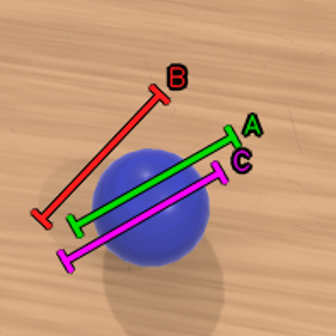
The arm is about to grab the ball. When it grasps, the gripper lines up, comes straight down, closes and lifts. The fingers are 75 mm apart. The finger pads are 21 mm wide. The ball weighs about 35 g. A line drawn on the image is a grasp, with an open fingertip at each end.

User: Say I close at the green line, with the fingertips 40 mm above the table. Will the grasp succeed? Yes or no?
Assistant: No
